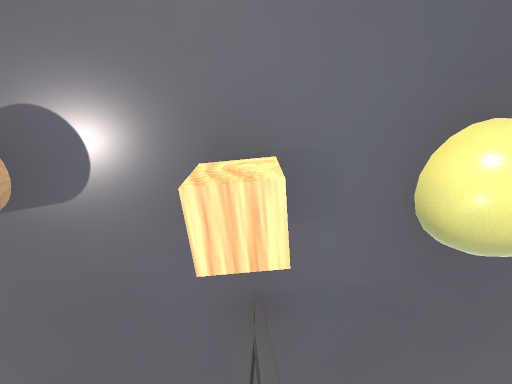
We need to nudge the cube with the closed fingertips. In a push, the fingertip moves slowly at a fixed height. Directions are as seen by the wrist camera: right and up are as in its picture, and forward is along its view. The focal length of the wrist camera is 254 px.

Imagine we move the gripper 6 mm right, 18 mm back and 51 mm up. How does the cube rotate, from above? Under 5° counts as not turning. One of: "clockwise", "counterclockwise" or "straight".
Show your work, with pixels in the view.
The push goes from (254, 312) to (265, 224).
In the view, it goes mostly up.
The center of mass is at (240, 210). Projected to the push's height, it's at (241, 199).
The push's line passes right of the center of mass.
Pushing up, right of the center of mass, turns it counterclockwise.
Answer: counterclockwise

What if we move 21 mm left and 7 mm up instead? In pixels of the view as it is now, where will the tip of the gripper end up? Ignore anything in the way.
(215, 300)

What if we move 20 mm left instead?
(217, 312)
